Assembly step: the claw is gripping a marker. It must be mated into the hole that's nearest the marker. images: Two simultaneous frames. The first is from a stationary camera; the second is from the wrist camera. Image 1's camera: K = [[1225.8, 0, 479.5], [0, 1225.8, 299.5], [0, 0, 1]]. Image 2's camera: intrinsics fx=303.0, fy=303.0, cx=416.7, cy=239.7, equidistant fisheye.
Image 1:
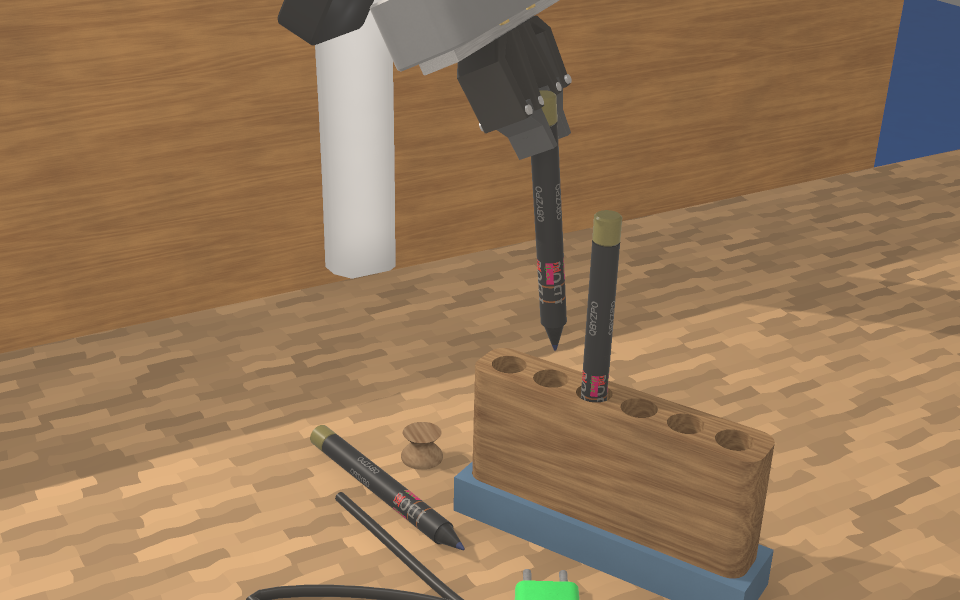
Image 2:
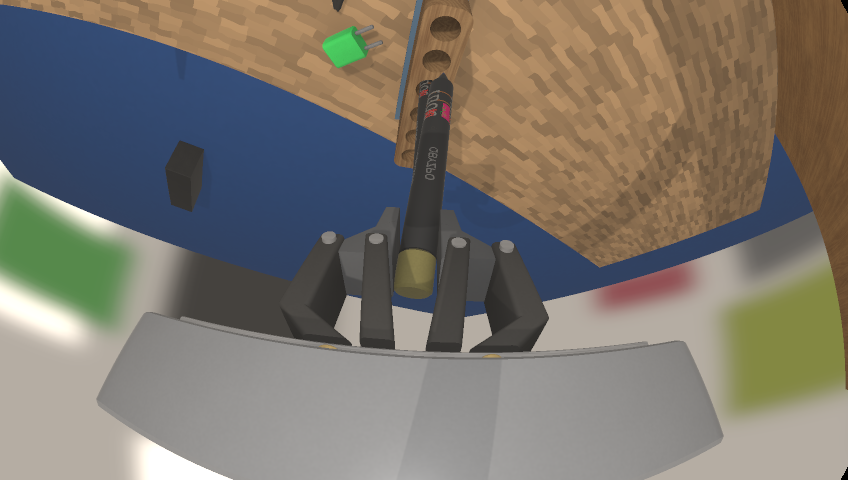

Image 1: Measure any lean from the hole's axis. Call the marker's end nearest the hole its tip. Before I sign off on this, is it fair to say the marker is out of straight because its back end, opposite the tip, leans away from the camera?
No

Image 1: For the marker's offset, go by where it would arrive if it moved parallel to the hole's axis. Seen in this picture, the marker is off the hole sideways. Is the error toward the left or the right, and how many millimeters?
Toward the right, 1.4 mm

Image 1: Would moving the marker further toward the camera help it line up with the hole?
Yes

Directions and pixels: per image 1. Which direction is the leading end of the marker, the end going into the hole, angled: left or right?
right

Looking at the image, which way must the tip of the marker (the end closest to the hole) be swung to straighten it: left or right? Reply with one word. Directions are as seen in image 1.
left
